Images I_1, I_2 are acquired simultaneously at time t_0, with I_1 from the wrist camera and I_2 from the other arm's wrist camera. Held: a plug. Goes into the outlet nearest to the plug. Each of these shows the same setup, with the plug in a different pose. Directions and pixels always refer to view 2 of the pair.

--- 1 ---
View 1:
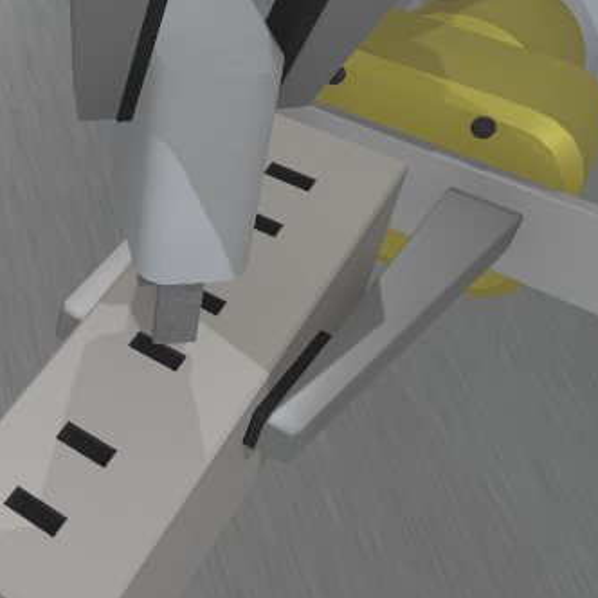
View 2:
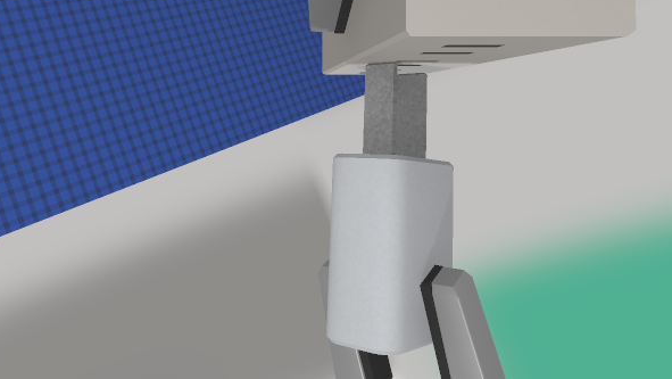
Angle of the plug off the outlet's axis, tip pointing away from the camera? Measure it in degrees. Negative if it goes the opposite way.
+7.1
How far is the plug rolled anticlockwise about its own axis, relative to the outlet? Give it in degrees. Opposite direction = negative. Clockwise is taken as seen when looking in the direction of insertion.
+40.6
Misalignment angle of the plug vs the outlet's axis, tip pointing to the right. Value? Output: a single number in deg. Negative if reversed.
+1.8
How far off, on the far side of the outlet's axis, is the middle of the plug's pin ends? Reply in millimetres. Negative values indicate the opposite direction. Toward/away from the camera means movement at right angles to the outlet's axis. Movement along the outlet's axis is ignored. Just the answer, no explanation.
-0.7
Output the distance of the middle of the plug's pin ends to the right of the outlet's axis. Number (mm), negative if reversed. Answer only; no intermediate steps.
-2.4
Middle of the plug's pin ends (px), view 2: (397, 68)

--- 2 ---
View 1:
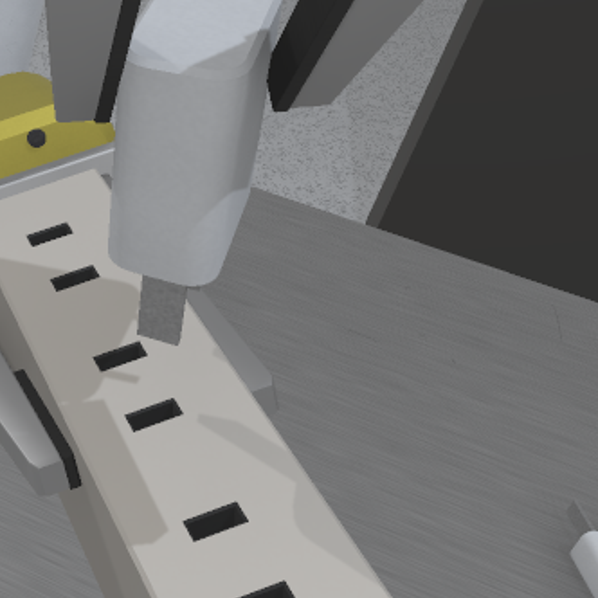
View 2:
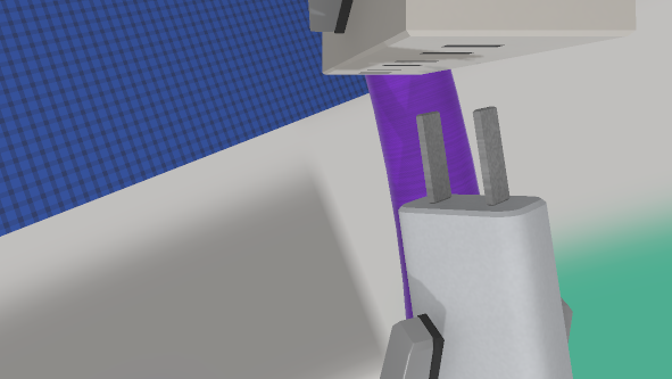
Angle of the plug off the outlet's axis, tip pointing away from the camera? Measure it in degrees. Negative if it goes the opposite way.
-2.4
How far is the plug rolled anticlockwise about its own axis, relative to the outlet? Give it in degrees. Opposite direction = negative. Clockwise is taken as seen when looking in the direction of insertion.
-41.5
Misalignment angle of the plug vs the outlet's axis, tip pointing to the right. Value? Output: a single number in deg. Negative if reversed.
-7.2
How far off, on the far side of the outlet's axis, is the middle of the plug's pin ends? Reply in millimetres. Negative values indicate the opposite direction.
-1.7
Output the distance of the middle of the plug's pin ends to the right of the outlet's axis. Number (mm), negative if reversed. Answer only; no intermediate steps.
+8.8
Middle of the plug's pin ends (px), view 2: (455, 110)

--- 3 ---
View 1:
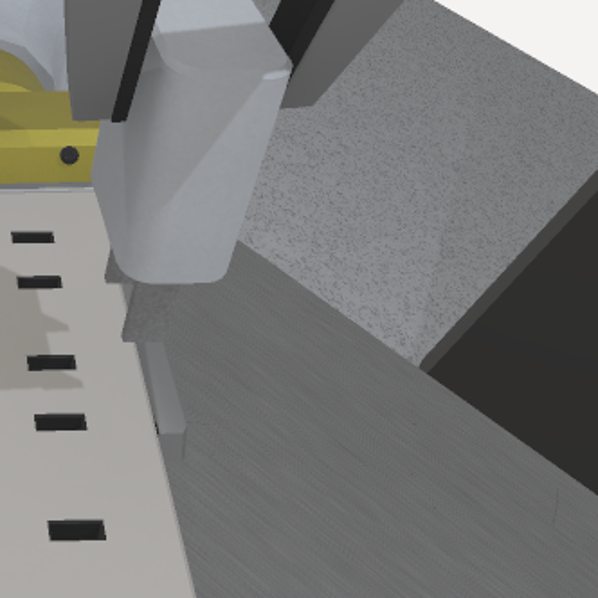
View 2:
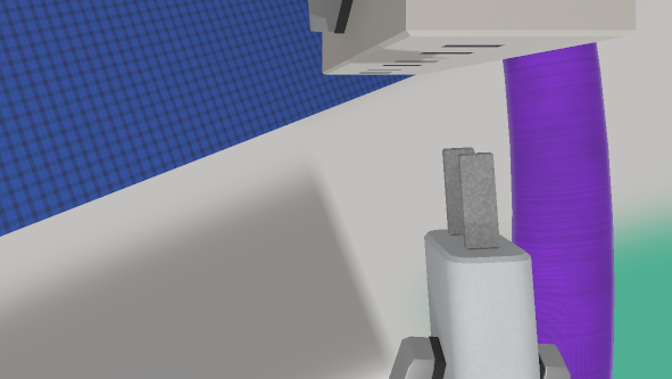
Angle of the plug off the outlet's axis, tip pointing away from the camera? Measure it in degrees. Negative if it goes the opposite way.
-1.2
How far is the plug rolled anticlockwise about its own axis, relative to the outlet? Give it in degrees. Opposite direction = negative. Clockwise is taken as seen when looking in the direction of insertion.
+2.8
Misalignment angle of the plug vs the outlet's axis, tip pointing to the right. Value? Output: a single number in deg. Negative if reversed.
-3.1
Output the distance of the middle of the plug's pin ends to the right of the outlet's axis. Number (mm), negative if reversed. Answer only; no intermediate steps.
+10.9
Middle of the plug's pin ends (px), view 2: (466, 150)
